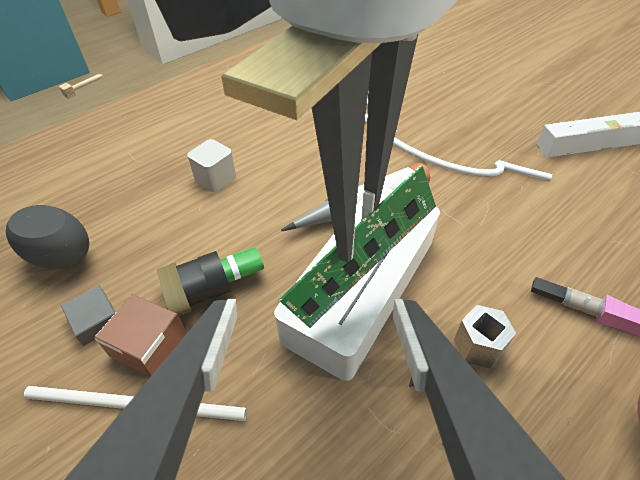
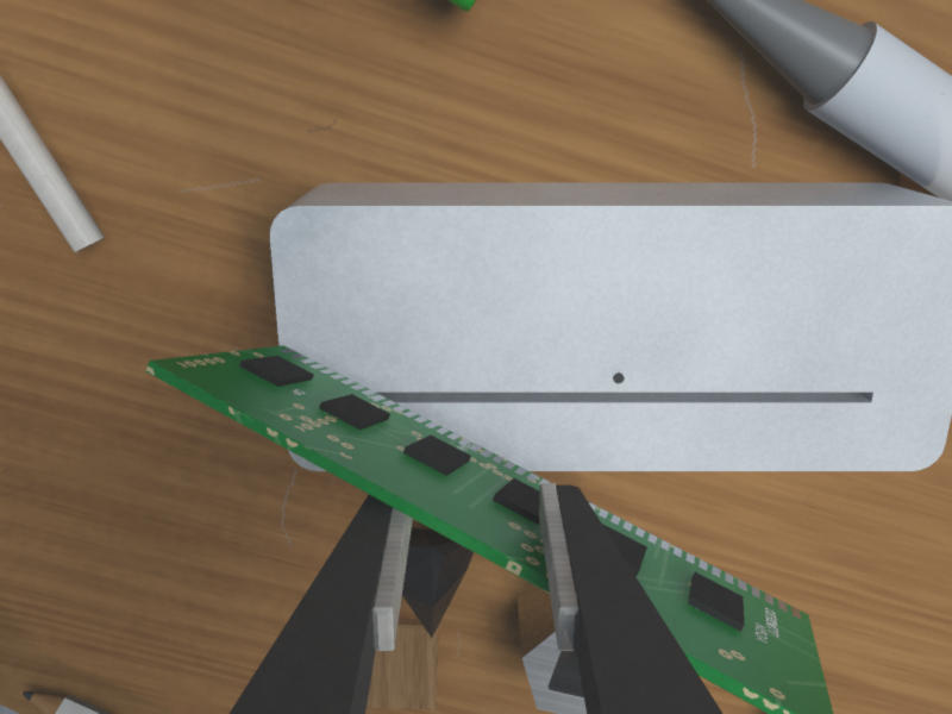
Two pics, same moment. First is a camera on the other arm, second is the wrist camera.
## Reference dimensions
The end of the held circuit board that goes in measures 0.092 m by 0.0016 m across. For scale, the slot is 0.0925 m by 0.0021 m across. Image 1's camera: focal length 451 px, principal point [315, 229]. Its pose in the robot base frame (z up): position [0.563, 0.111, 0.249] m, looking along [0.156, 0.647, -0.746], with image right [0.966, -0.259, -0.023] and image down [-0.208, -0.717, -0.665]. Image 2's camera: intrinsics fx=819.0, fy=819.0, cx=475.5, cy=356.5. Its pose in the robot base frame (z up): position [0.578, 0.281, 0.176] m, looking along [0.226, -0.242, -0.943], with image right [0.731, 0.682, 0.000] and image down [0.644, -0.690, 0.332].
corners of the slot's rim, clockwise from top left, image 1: [408, 216], [411, 217], [343, 322], [339, 320]
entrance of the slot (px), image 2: [617, 397]
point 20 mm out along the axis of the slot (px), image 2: [637, 445]
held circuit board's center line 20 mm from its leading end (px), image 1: [361, 246]
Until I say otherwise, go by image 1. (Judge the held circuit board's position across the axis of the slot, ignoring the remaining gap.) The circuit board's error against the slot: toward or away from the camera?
Toward
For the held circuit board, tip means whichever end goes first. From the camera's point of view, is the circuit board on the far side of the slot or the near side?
The near side
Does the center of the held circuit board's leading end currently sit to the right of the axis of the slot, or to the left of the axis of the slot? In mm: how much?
3.0 mm left
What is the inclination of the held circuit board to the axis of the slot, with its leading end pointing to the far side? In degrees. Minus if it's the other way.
11
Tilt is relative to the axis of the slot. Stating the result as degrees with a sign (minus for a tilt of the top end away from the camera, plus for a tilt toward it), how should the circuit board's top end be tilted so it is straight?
-11°
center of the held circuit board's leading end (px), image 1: [373, 265]
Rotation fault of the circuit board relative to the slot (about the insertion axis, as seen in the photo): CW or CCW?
CW
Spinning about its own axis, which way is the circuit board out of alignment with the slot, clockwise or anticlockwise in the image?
It's out clockwise.
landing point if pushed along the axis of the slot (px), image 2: [515, 416]
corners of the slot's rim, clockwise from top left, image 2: [372, 392], [863, 392], [861, 402], [372, 402]
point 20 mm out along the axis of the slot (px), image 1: [382, 242]
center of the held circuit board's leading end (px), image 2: [522, 472]
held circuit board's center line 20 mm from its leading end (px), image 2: [486, 503]
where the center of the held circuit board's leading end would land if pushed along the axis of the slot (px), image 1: [370, 289]
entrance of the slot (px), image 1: [379, 264]
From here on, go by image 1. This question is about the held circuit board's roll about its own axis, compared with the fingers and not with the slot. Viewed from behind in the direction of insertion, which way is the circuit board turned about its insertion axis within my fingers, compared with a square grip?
Clockwise
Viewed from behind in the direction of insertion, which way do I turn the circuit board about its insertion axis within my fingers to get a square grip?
Anticlockwise
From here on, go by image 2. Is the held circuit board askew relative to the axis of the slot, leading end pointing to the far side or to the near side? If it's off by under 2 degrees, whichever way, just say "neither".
far side
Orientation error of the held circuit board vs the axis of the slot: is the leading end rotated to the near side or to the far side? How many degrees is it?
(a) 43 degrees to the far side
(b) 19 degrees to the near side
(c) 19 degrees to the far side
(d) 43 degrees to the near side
c
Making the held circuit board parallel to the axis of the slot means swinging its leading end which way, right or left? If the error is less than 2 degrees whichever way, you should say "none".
left
